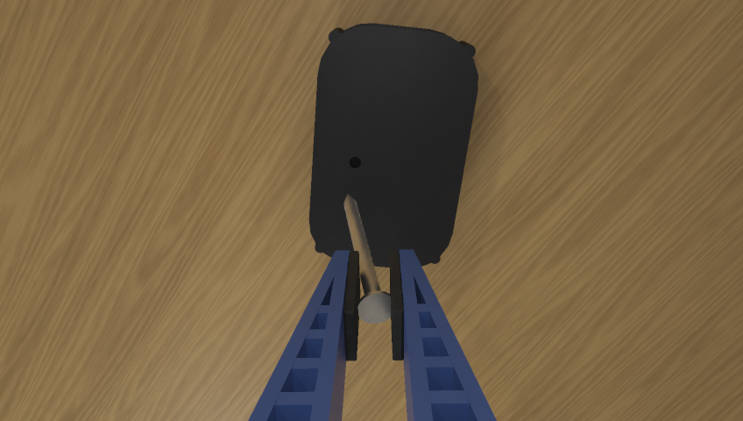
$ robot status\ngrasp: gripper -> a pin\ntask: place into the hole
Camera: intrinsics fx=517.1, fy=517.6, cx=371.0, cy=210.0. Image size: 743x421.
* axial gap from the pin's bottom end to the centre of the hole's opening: 38 mm
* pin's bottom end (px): (347, 195)
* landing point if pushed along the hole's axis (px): (352, 161)

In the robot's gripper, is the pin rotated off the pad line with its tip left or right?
left

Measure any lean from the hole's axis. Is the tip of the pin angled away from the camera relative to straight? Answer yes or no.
no

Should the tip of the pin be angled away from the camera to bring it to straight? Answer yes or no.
yes

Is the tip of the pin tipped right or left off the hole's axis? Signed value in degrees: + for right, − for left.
-11

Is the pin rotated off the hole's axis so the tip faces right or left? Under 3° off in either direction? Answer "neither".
left
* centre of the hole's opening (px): (355, 162)
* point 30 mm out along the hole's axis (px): (351, 188)
